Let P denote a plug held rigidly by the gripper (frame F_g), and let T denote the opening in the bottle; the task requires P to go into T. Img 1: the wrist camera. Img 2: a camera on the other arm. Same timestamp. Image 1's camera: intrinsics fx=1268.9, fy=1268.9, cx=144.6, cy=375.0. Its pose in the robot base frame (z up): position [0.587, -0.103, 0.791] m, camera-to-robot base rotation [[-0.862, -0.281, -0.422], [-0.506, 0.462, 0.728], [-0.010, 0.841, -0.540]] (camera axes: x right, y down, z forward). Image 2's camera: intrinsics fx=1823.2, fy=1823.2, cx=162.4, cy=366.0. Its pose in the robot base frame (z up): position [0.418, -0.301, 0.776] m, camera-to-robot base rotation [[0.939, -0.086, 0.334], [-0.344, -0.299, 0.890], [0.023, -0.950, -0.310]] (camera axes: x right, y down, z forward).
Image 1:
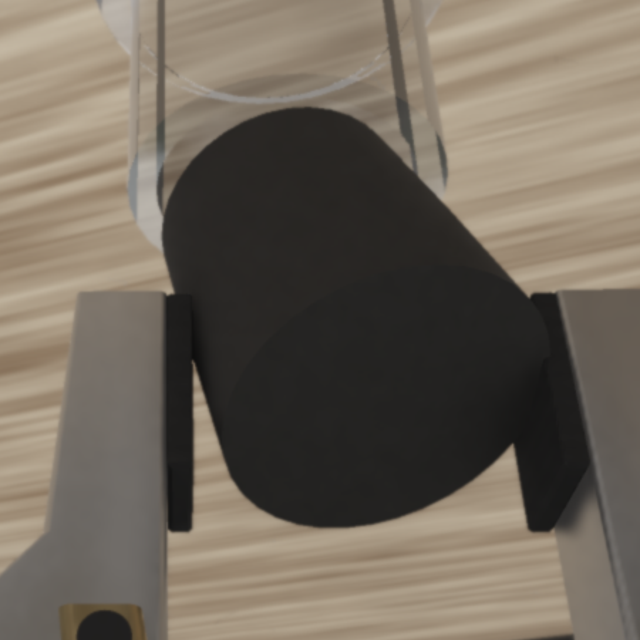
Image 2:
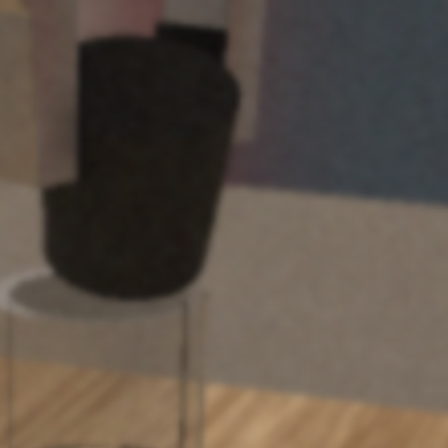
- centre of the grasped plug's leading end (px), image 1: (281, 219)
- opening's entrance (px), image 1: (286, 190)
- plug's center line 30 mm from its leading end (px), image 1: (377, 388)
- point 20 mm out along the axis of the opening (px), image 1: (295, 328)
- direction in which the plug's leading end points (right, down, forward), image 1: [-0.22, -0.63, 0.74]
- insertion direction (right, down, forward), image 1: [0.01, -0.84, 0.54]
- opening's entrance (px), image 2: (98, 293)
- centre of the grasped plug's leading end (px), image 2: (124, 251)
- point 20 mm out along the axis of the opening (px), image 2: (100, 180)
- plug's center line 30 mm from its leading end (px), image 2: (139, 100)
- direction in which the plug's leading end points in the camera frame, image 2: [-0.09, 0.77, 0.63]
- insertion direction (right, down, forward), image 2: [-0.02, 0.95, 0.31]
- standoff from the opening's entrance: 8.1 mm
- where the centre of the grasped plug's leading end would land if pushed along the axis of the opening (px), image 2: (123, 297)
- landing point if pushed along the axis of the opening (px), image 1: (278, 164)

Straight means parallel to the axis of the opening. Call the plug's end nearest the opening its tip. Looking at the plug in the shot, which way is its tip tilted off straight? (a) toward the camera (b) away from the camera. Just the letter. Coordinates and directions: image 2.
b

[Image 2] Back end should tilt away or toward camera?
away

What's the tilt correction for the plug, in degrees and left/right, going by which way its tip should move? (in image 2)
4° right

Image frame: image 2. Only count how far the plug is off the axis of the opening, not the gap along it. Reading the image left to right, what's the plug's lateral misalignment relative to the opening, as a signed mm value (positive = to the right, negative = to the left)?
+4.3 mm

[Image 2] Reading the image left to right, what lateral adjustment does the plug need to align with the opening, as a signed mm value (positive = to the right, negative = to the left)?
-4.3 mm

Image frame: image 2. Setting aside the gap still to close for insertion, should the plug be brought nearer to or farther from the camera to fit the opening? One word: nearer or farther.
farther
